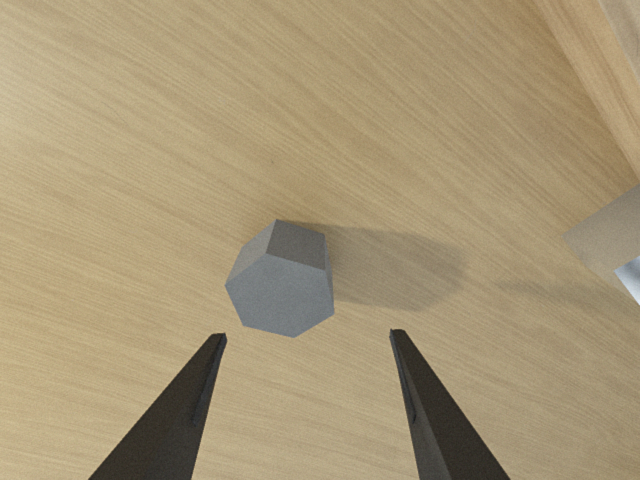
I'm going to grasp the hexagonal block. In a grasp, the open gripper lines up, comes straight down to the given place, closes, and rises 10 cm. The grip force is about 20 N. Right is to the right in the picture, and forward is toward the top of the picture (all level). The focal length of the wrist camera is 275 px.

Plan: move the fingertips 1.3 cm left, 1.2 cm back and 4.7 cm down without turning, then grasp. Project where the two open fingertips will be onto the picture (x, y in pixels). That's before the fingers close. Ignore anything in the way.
(232, 281) and (344, 278)

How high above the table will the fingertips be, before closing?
1.0 cm

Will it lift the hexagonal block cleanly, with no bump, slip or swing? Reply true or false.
true

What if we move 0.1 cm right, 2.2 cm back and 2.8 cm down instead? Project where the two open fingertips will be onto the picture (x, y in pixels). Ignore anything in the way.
(251, 321) and (373, 319)

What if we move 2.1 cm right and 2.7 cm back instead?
(285, 378) and (430, 375)

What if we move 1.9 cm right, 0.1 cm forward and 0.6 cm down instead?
(277, 323) and (434, 320)

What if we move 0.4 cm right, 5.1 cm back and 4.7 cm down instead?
(269, 331) and (369, 328)

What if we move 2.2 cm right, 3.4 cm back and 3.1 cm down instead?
(294, 332) and (409, 329)
